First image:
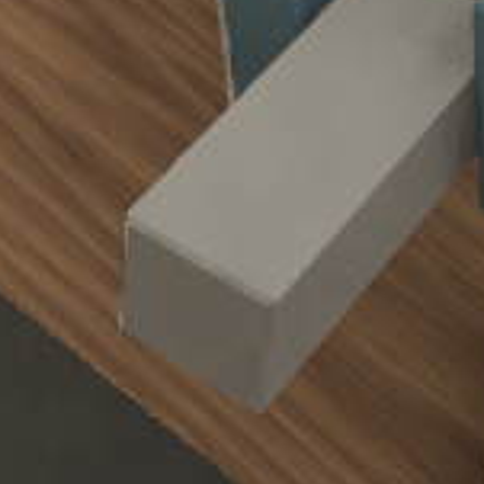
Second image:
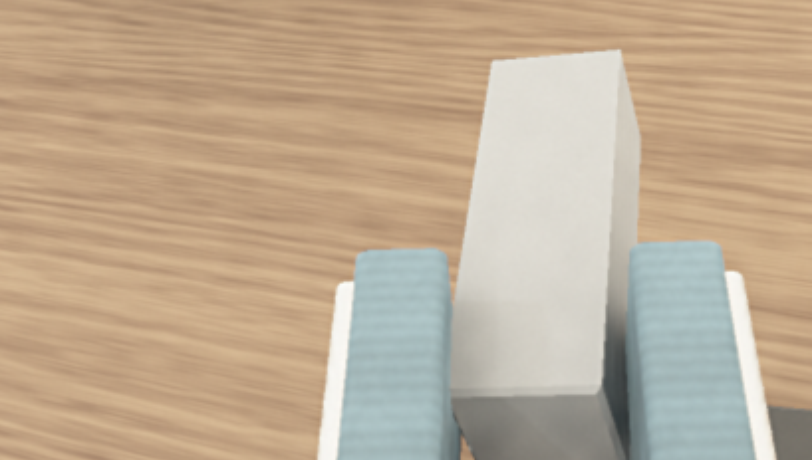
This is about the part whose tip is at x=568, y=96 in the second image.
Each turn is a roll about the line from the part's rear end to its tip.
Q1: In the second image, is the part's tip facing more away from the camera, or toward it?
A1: away

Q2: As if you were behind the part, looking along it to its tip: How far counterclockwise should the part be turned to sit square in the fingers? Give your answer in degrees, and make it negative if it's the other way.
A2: -10.9
